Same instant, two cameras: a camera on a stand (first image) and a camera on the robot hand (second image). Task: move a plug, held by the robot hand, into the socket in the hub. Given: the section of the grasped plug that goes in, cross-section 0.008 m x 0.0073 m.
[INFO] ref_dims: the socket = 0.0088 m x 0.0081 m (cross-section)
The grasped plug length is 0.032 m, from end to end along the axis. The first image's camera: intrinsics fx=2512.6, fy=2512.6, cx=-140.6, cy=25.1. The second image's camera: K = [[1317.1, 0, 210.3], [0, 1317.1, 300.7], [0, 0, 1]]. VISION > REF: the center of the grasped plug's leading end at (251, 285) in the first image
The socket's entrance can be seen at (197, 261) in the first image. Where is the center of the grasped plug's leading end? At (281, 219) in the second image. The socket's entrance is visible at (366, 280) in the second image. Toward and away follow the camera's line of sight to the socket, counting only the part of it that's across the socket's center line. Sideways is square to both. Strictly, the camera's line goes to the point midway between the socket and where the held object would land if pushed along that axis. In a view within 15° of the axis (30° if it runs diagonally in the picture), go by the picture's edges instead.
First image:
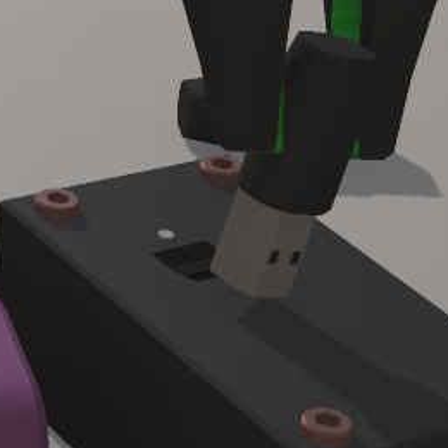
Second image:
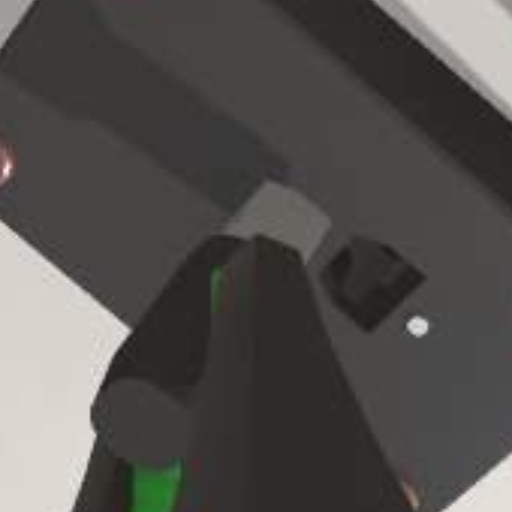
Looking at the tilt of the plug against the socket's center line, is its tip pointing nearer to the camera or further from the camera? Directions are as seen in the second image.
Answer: Nearer
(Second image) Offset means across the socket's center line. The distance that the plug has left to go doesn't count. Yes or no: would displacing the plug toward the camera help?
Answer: No
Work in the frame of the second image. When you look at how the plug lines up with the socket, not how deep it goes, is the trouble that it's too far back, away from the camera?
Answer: No
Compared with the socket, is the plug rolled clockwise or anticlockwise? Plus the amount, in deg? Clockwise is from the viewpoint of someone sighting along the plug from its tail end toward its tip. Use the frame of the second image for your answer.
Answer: 0.0°
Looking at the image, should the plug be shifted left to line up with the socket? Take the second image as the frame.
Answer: No
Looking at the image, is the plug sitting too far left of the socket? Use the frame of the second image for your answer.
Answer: Yes
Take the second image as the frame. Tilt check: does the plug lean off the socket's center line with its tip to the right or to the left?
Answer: Right
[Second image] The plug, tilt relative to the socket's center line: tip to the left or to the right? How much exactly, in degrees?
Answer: 2.8° right
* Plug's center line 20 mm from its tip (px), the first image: (303, 137)
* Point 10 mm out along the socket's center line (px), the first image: (208, 192)
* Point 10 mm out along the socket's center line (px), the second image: (350, 323)
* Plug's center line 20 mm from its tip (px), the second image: (201, 338)
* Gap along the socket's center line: 2.5 mm
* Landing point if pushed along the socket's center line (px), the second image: (286, 210)
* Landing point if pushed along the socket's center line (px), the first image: (248, 302)
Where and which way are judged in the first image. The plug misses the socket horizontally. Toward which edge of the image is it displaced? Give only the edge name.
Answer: right
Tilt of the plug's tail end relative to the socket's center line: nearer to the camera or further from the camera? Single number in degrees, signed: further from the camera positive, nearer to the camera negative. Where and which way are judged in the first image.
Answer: 9.7
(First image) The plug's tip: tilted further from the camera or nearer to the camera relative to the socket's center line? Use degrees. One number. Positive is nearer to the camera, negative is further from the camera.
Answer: 9.7
